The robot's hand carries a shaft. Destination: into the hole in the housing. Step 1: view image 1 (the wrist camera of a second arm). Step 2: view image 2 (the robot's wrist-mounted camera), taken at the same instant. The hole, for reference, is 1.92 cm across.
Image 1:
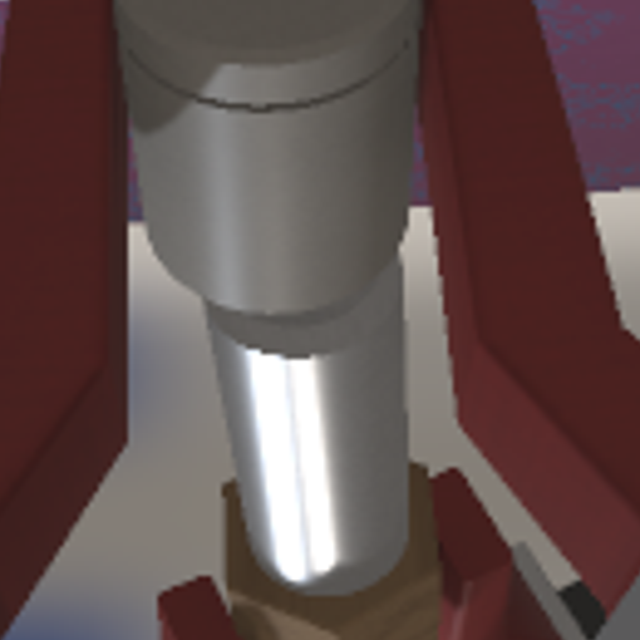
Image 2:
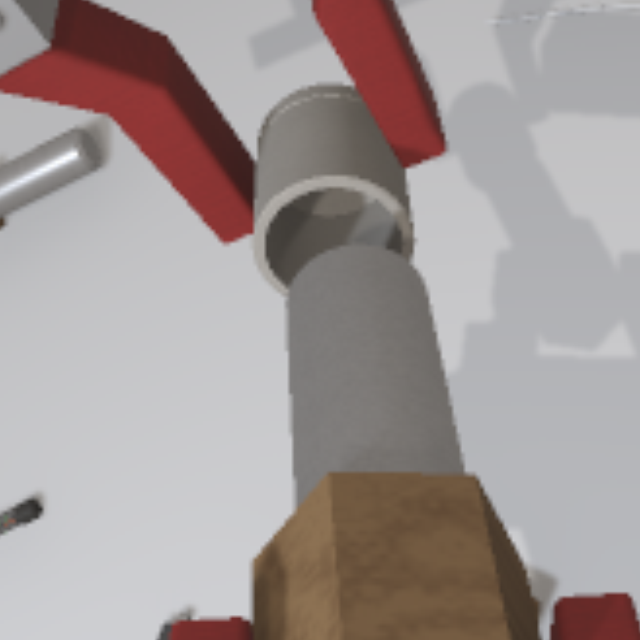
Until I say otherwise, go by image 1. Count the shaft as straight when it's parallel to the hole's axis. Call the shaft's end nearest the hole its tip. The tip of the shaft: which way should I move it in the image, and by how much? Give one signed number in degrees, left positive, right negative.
-3°
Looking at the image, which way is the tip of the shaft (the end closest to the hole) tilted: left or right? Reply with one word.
left
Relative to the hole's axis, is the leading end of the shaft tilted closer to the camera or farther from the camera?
farther
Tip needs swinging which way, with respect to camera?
Toward the camera.
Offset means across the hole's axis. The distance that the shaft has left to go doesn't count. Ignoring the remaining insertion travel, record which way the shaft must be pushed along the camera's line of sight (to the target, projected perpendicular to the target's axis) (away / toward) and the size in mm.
Toward, 2.2 mm
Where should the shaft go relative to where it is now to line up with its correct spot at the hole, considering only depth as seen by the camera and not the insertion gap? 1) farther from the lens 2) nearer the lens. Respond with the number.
2
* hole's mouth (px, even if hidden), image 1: x=276, y=208
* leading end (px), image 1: x=300, y=262
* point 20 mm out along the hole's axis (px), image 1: x=282, y=339
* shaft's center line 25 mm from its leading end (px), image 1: x=316, y=412
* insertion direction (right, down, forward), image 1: [-0.07, -0.75, -0.66]
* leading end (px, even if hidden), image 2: x=356, y=297
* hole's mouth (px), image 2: x=333, y=246
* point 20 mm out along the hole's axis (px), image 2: x=337, y=333
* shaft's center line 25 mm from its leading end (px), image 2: x=371, y=412
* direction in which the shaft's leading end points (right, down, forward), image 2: [-0.07, -0.72, 0.69]
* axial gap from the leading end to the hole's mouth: 10.8 mm
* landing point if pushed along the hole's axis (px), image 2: x=353, y=252
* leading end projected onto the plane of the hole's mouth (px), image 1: x=298, y=187
